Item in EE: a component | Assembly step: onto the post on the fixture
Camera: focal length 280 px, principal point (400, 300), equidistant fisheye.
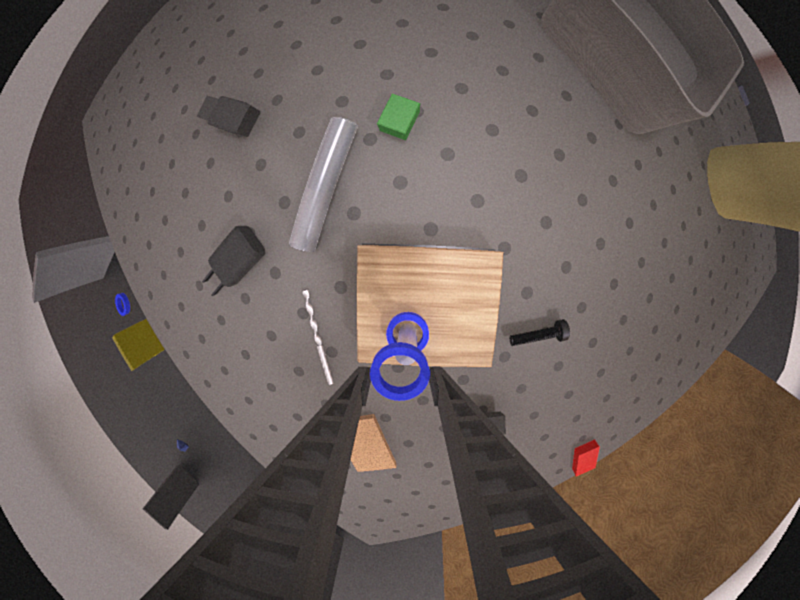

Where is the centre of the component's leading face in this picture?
(400, 368)
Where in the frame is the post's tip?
(406, 355)
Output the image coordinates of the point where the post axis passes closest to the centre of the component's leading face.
(405, 364)
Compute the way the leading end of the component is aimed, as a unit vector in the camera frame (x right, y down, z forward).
[0.00, -0.17, 0.99]
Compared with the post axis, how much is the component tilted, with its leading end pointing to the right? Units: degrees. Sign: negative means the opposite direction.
-2.8
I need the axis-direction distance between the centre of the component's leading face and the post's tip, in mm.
10.7 mm
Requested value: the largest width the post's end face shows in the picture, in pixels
22 px
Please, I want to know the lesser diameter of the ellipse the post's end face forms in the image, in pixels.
20 px
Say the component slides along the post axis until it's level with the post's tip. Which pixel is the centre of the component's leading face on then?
(401, 358)
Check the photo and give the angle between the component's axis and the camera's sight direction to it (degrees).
23.9°
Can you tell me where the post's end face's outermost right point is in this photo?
(416, 356)
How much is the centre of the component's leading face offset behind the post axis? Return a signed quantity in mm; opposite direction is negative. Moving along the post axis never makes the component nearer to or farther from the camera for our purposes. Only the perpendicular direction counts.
1.9
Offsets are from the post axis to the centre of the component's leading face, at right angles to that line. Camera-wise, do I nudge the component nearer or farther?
nearer
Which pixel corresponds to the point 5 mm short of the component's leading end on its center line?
(400, 373)
